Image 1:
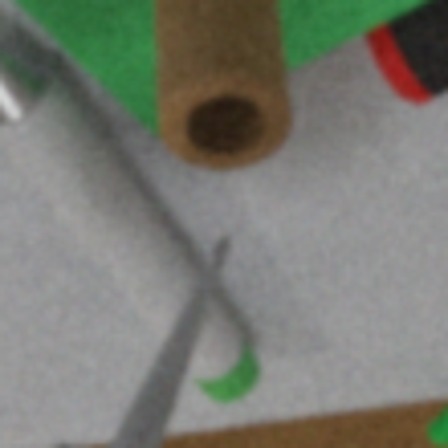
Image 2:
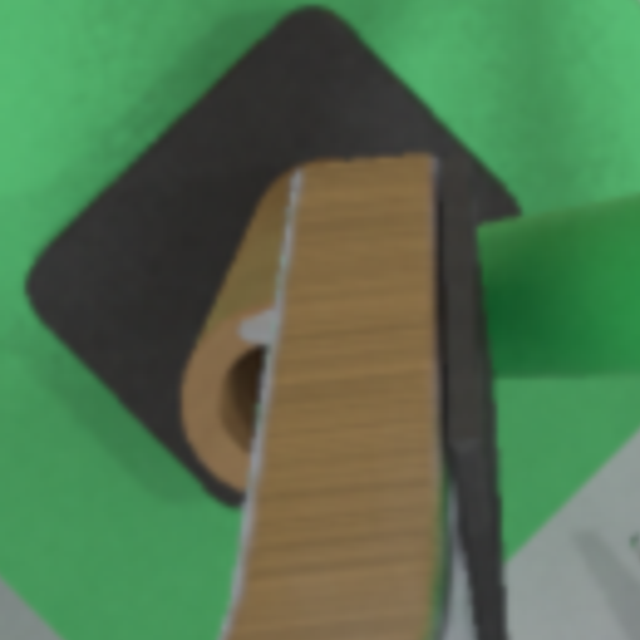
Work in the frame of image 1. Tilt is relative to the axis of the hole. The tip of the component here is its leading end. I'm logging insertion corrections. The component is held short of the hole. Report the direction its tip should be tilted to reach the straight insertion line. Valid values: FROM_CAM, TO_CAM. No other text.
FROM_CAM

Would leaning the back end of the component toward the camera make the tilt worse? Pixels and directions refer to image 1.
No

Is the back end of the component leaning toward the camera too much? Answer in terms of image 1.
No

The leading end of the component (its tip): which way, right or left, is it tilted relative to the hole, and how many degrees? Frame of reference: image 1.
Right, 26°

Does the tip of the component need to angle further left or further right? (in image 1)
Further left

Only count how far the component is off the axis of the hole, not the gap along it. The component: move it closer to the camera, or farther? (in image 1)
Closer

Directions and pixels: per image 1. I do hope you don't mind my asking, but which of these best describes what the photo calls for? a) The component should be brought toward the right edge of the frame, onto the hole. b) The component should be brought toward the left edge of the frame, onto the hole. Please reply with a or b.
a

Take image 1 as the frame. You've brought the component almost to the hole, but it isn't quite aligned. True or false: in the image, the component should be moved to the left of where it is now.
False

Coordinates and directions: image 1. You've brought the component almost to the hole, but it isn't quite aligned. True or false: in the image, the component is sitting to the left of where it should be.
True
